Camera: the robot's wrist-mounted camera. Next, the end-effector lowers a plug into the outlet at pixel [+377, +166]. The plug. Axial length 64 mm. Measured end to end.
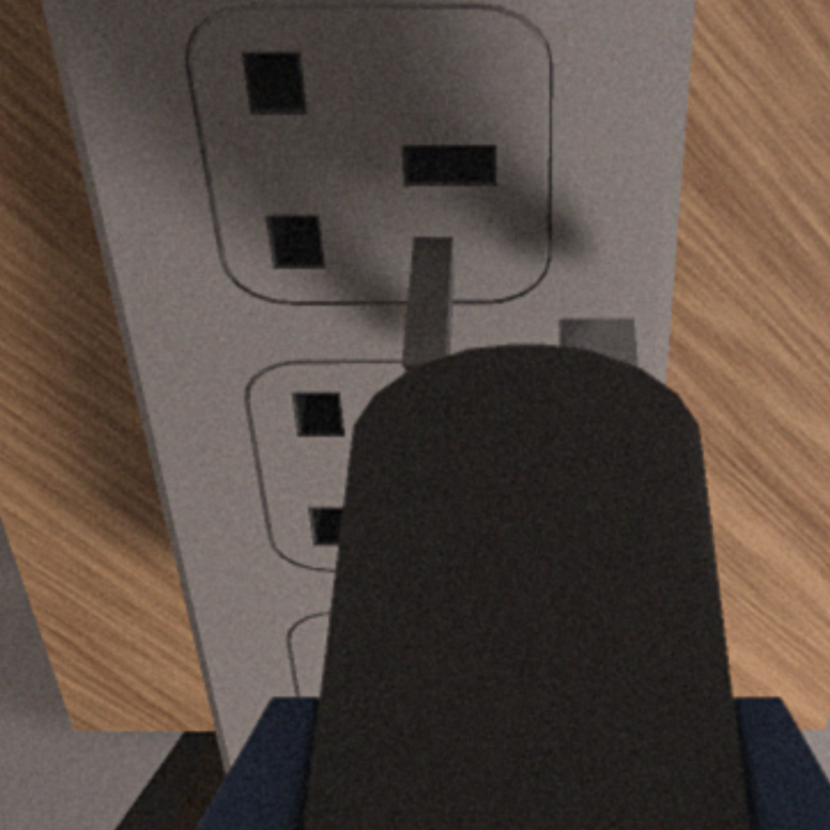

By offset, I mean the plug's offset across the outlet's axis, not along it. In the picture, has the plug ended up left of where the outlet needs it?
No

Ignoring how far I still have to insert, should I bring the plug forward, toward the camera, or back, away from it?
I should bring it forward.

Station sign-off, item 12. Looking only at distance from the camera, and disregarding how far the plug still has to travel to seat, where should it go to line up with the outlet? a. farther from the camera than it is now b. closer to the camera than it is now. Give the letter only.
b

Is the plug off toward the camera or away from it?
away
